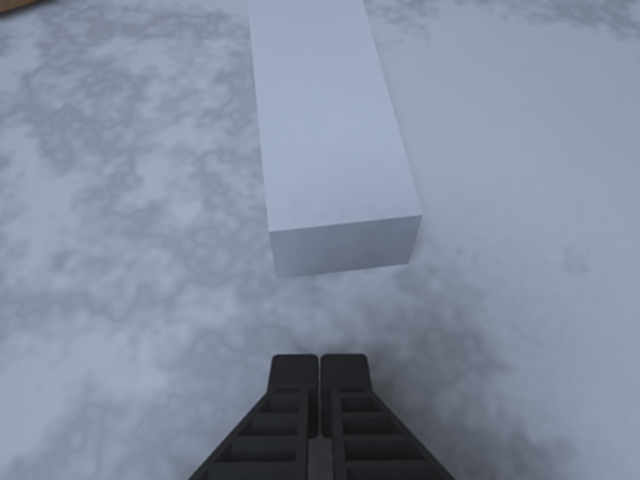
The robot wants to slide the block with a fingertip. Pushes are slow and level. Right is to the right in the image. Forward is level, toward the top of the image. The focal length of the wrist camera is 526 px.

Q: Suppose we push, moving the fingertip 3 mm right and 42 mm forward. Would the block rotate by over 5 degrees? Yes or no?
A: No
